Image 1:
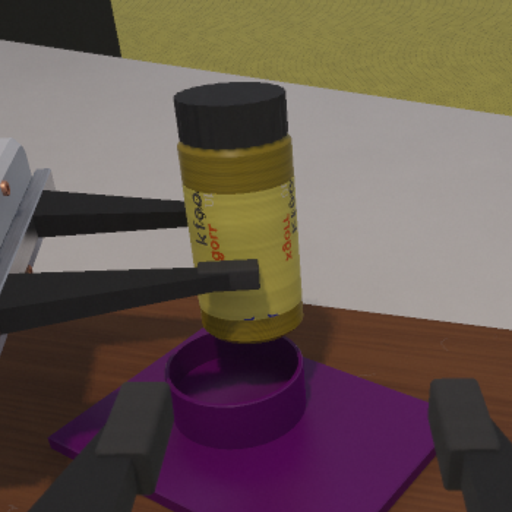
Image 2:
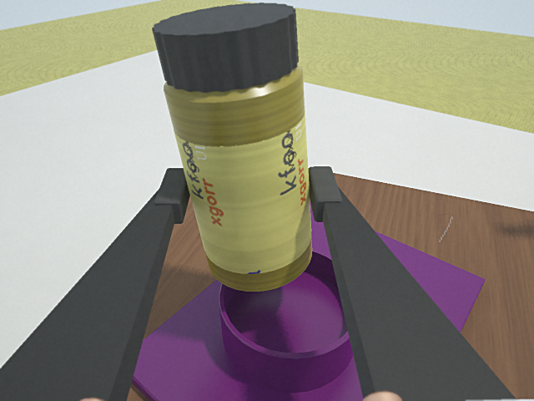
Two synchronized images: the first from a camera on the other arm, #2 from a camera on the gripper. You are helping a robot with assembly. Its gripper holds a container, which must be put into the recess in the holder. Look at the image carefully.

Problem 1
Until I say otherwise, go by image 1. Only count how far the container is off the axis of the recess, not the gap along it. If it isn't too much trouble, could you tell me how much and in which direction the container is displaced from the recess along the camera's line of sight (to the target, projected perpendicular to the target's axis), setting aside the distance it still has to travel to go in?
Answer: 9.6 mm away from the camera
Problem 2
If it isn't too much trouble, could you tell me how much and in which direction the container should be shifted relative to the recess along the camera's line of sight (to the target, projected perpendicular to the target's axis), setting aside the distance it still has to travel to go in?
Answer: 9.6 mm toward the camera
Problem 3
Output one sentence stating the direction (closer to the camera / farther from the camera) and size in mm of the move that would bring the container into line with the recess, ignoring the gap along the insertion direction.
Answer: Move it 9.6 mm closer to the camera.
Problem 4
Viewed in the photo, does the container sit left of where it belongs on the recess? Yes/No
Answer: No
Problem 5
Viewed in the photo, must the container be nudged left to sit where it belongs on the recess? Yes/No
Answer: Yes
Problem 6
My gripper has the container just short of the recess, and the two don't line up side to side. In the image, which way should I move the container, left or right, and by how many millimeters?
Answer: Left, 8.7 mm
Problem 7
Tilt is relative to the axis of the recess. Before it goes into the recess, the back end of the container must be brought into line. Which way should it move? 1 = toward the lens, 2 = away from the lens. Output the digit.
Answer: 1
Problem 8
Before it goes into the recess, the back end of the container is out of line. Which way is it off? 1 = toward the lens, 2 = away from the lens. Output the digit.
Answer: 2
